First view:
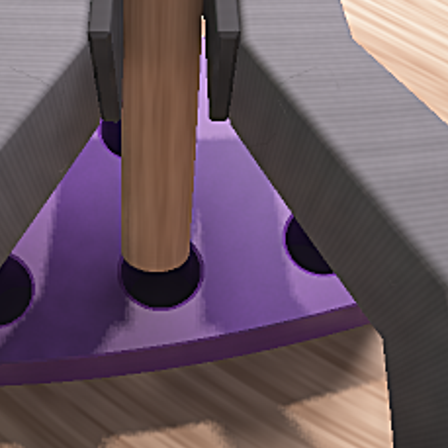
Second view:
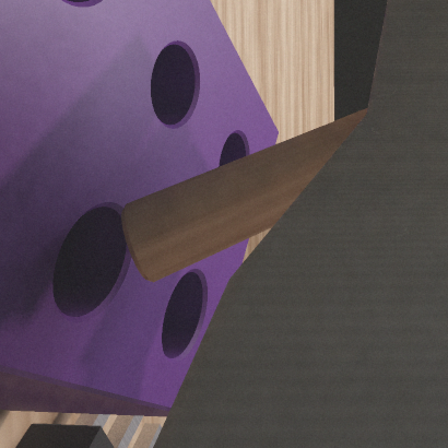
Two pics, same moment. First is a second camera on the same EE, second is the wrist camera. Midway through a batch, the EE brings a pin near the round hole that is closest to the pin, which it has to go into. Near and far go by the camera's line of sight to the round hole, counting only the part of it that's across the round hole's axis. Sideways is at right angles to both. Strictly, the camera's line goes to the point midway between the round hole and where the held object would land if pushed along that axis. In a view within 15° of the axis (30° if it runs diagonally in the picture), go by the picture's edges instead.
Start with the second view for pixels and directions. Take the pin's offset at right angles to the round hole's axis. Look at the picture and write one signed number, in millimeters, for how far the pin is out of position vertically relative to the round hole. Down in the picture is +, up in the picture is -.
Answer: -2 mm
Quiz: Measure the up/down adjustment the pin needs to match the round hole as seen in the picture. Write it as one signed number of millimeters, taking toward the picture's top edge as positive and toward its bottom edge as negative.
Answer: -2 mm
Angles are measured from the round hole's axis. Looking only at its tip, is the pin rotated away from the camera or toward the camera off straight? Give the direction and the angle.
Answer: Toward the camera, 19°
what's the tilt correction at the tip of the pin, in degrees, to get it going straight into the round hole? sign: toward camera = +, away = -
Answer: -19°
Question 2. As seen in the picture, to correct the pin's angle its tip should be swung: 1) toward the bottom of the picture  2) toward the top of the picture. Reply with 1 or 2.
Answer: 2
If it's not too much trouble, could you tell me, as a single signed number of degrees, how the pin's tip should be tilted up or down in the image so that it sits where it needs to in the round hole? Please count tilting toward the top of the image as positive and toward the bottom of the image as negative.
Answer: +28°
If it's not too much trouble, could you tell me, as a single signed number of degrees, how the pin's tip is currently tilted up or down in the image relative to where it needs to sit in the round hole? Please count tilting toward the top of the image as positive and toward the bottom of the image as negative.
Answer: -28°
